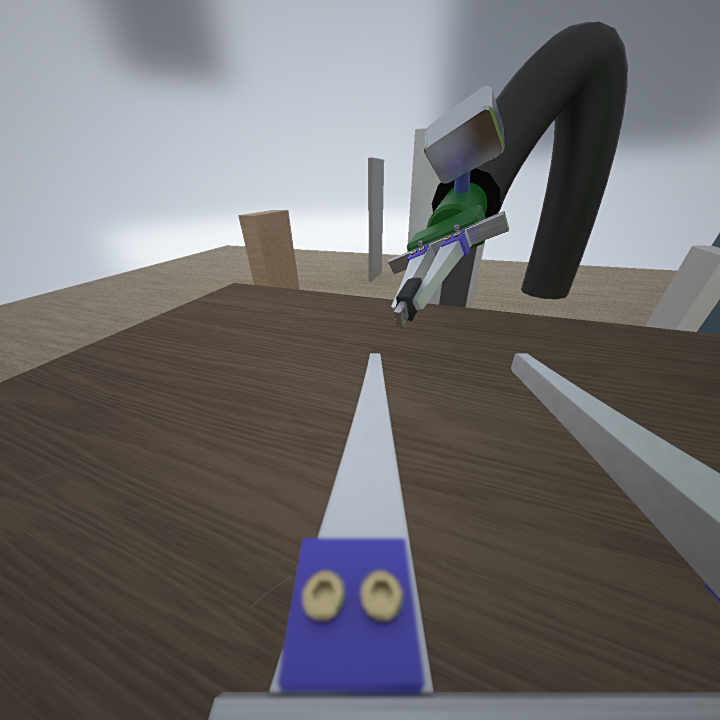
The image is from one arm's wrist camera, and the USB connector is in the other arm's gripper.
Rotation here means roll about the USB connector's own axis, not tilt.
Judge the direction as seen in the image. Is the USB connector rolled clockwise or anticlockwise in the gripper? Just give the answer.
clockwise
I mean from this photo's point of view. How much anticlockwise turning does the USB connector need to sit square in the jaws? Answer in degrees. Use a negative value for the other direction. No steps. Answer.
19
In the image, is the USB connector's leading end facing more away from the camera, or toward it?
toward
